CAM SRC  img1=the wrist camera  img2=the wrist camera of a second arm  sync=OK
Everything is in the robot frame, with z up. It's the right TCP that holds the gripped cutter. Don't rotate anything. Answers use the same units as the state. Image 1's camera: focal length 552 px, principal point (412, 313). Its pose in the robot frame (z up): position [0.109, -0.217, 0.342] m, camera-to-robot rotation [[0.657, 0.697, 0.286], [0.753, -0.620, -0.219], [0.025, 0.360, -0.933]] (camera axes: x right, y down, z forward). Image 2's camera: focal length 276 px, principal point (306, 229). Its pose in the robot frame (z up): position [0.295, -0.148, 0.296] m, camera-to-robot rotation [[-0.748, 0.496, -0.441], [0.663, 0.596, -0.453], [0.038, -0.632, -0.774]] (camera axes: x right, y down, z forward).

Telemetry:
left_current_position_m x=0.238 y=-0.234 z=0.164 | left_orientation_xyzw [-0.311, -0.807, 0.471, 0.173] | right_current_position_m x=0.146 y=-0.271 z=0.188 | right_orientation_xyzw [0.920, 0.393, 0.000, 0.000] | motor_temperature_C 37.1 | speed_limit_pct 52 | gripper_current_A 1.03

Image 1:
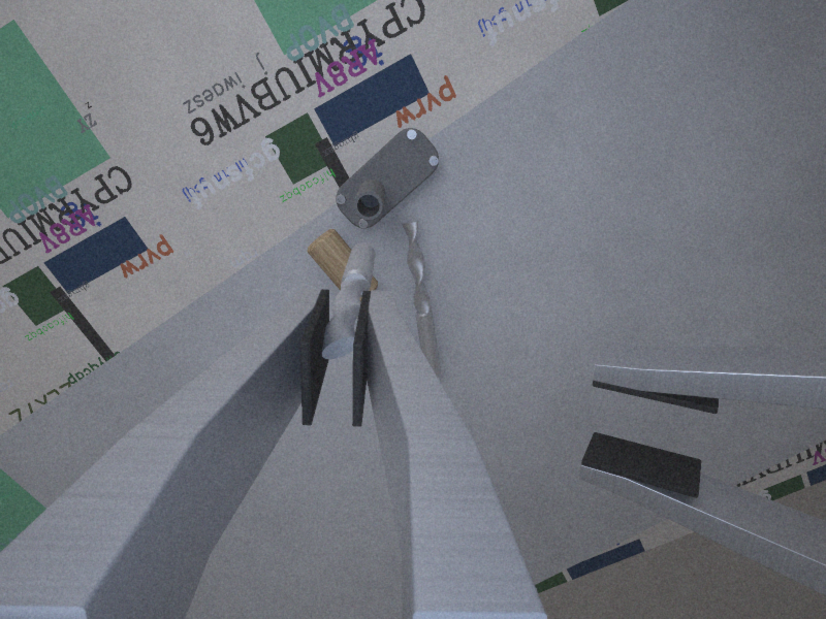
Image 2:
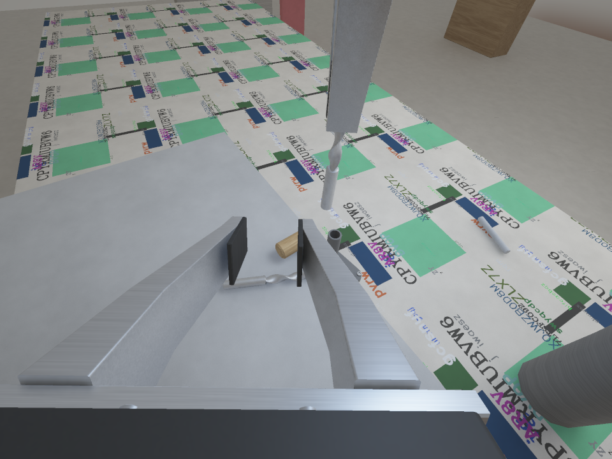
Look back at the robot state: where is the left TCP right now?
x=0.238 y=-0.234 z=0.164
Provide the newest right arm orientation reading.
[0.920, 0.393, 0.000, 0.000]
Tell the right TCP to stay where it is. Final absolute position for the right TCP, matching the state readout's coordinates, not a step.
x=0.146 y=-0.271 z=0.188
